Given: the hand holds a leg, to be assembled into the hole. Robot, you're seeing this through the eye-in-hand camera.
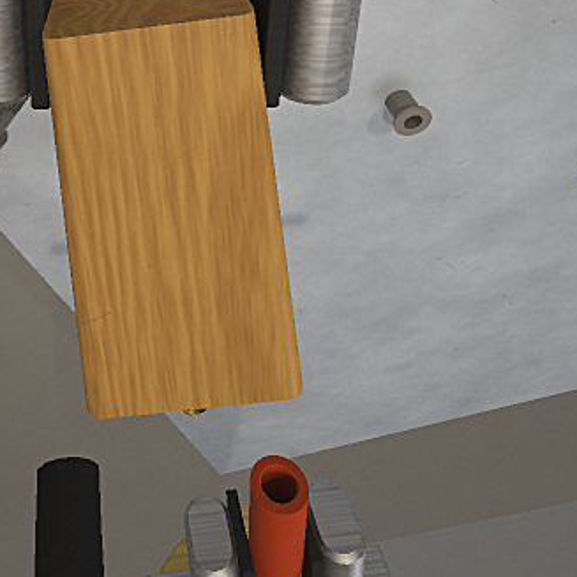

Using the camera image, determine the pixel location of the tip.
[194, 401]

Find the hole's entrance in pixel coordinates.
[279, 483]

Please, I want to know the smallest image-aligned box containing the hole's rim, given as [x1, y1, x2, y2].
[261, 465, 297, 502]

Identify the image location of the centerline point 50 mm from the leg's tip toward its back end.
[166, 178]

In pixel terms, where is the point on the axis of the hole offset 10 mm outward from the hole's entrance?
[280, 450]

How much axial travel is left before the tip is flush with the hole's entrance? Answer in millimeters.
27 mm

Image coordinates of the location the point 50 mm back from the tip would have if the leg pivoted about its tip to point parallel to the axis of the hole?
[189, 171]

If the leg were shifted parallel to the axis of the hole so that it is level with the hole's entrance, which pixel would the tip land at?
[196, 497]

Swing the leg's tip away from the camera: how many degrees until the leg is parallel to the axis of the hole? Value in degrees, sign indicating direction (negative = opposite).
-2

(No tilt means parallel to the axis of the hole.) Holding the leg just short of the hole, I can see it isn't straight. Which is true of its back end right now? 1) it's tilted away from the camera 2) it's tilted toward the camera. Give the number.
2

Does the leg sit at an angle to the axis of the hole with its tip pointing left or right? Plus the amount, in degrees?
Right, 4°

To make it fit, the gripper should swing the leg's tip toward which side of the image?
Left

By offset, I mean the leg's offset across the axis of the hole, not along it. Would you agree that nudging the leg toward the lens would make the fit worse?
Yes

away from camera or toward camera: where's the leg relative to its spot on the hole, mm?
toward camera, 5 mm

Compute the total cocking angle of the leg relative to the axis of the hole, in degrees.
4°
